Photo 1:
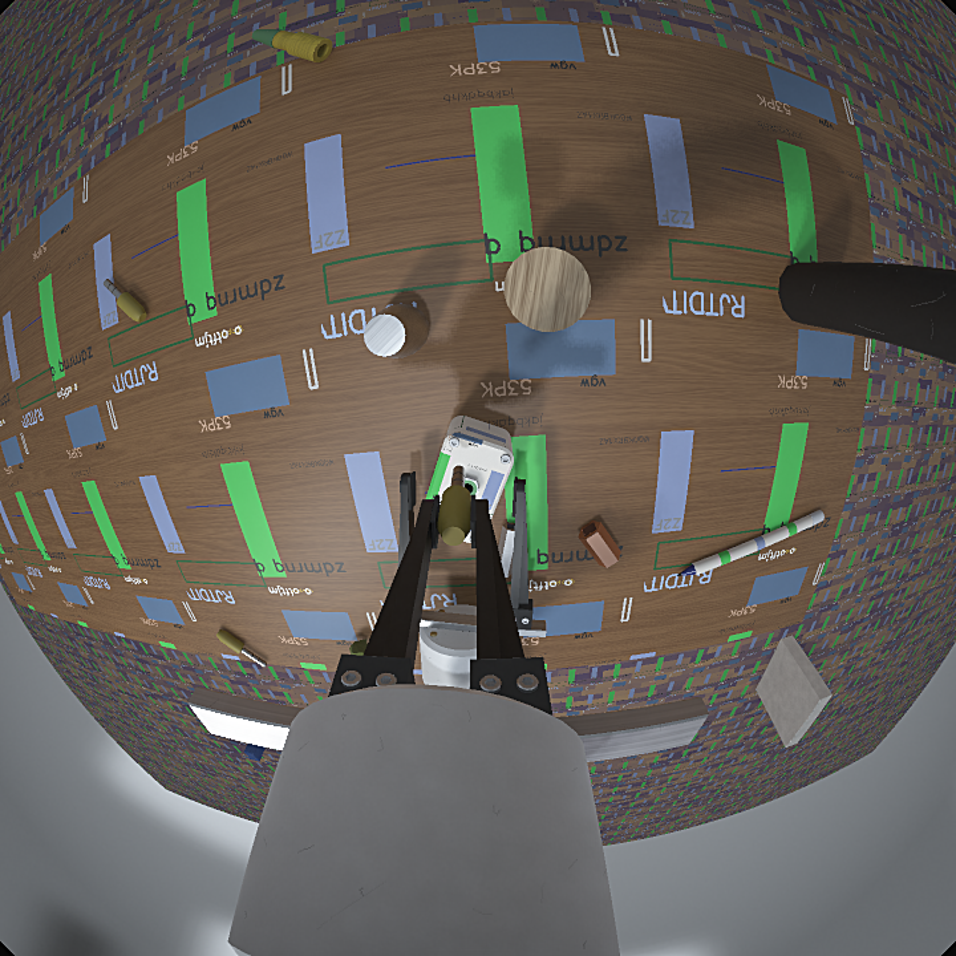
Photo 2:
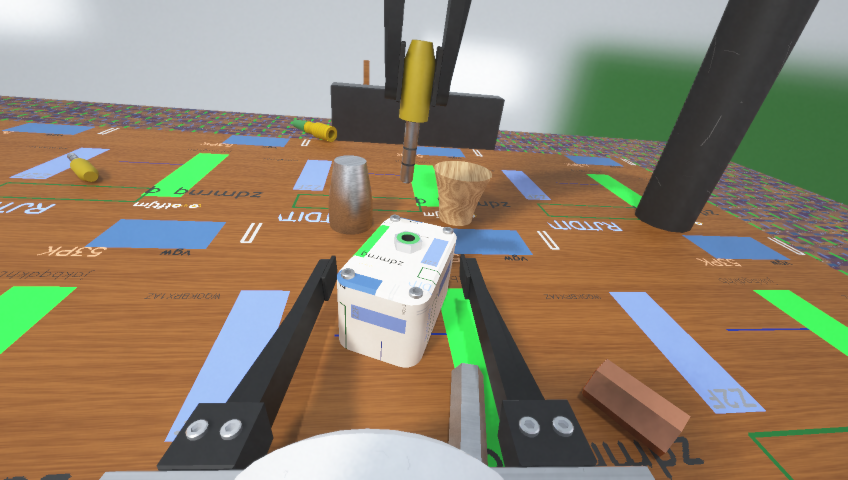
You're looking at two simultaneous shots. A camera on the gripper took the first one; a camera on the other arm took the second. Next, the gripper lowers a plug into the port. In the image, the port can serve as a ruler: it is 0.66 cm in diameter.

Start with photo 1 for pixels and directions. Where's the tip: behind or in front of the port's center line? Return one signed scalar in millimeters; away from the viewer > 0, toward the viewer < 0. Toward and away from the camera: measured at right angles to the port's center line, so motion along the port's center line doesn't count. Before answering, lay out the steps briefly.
Photo 1: tip at (459, 470), port at (467, 488)
Photo 2: tip at (406, 181), port at (408, 237)
Let g be the gap along the axis, d the offset away from photo 1's camera, and s the offset to the right in photo 1
s ≈ -5.7 mm
In photo 1 it looks -8.4 mm out along the axis: 0.43 g + 0.9 d + 0.03 s = -8.4
In photo 2 it looks 27.3 mm out along the axis: 0.86 g - 0.51 d - 0.06 s = 27.3
Solving: g = 20.2 mm, d = -18.8 mm
Answer: -18.8

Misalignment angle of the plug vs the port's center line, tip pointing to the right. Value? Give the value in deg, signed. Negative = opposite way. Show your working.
Tip at (459, 470)
50 mm back along its center line: (454, 522)
If it were straight, that would be at (449, 520)
The difference has a component of 4.8 px to the right
At about 2.6 px/mm, that's 4.8 / 2.6 = 1.8 mm
Its rear end leans asin(1.8 / 50) = 2° that way, so its tip points to the left
Answer: -2
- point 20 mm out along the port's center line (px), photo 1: (465, 505)
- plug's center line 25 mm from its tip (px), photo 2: (412, 129)
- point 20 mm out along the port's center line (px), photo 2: (411, 199)
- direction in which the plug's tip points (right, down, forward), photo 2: [-0.12, 0.84, 0.53]
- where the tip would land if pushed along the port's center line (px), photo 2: (403, 218)
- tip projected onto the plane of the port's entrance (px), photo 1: (461, 456)

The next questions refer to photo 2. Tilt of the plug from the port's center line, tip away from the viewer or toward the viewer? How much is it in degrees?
1° away
